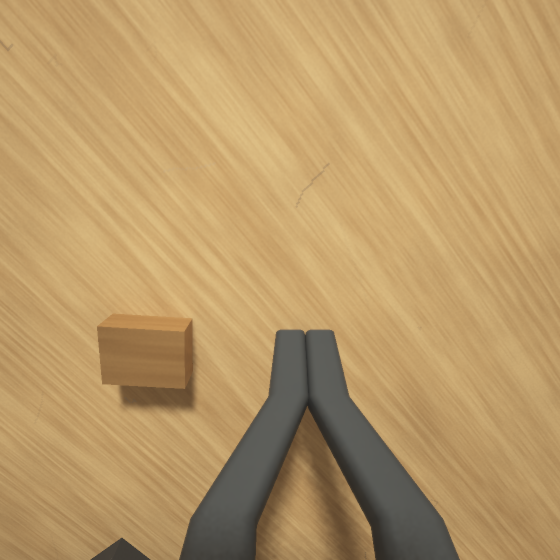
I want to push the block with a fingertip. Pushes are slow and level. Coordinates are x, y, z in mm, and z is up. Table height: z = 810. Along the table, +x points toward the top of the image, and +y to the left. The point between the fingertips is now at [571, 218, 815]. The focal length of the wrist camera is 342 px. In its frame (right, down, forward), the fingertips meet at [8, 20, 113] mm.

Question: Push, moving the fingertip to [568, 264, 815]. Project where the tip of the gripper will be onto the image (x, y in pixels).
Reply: [166, 349]

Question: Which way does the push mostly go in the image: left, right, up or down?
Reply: left

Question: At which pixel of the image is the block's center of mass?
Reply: [148, 350]

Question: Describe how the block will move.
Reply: It slides along with almost no turn.
